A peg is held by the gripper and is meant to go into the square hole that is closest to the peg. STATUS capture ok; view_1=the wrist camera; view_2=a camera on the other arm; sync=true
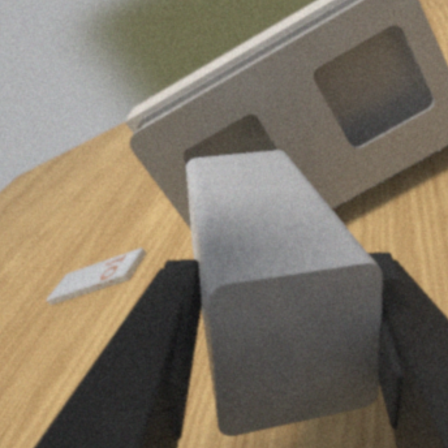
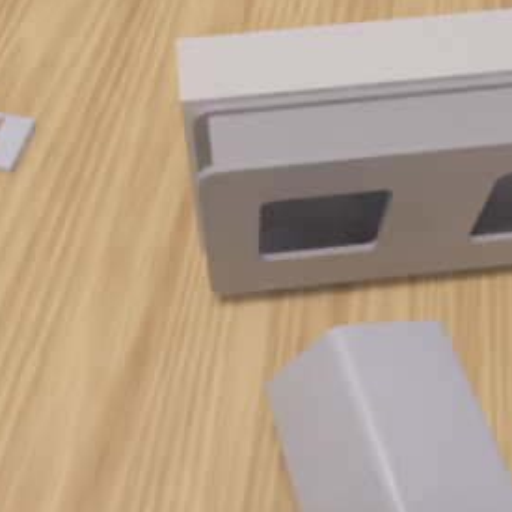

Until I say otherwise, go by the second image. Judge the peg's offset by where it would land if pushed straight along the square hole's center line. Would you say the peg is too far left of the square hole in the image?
No
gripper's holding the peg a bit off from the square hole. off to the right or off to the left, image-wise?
to the right
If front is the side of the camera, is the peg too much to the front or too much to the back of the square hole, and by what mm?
Too much to the front, 1.3 mm.
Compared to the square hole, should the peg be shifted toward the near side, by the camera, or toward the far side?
Toward the far side, 1.3 mm.
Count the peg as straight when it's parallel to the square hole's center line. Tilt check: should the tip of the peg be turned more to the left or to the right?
right
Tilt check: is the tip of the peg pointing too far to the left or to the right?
left
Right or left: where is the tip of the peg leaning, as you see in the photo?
left
